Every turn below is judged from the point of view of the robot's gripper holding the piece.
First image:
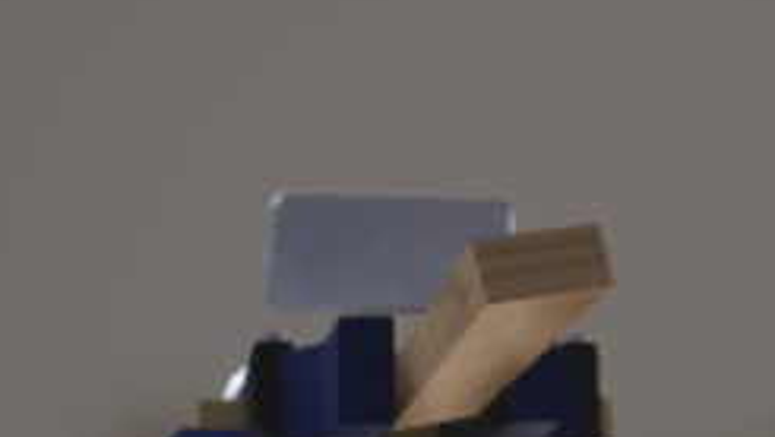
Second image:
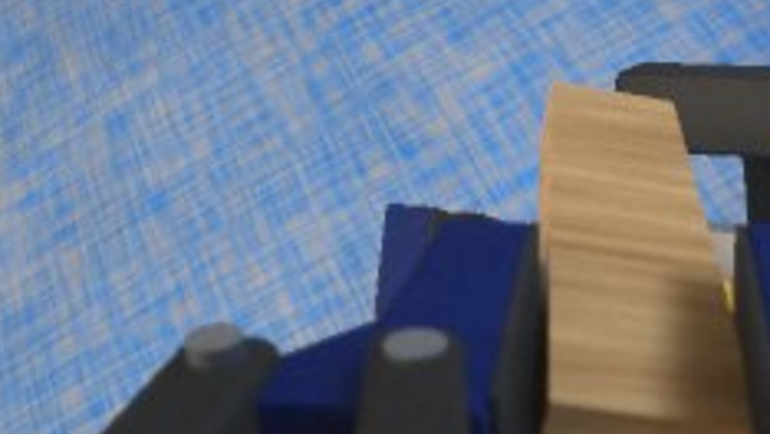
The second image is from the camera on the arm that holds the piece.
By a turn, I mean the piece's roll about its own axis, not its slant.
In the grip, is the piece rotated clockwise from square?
Yes

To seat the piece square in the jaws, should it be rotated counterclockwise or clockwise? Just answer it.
Counterclockwise
